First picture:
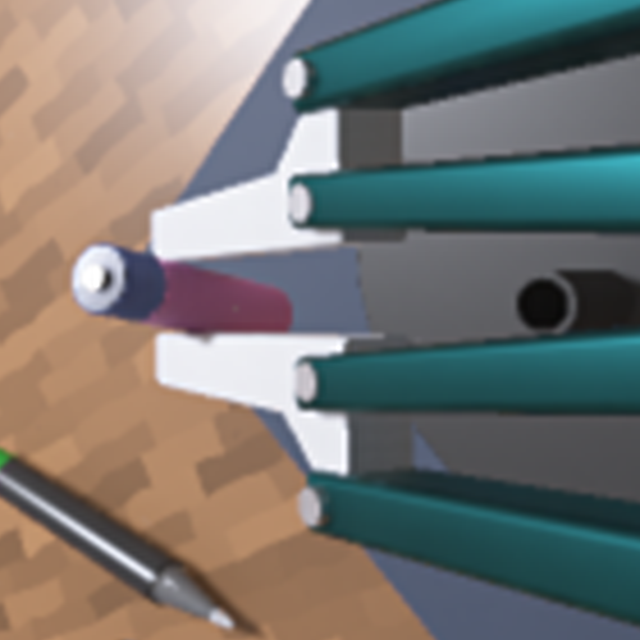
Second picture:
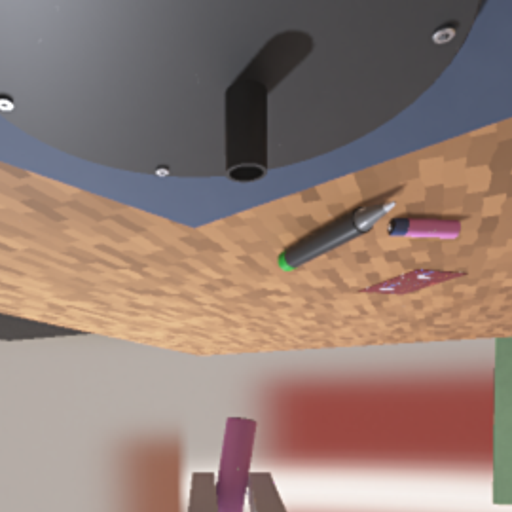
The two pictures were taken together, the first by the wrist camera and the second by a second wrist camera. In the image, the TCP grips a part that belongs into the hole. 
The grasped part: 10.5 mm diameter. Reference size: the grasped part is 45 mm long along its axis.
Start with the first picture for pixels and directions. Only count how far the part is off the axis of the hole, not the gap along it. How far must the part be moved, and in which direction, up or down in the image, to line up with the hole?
2 mm down
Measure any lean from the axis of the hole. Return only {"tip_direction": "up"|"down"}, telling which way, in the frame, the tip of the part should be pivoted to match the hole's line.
{"tip_direction": "up"}
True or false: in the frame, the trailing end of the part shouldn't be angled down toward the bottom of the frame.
False
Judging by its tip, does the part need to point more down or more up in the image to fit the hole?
up
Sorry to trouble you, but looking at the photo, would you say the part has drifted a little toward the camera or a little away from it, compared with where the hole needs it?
away
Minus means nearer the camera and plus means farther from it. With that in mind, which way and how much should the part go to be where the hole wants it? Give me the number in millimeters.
-6 mm
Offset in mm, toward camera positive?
-6 mm
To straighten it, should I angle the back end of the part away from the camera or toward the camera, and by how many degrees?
Away from the camera, 6 degrees
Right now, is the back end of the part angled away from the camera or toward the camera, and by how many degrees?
Toward the camera, 6 degrees
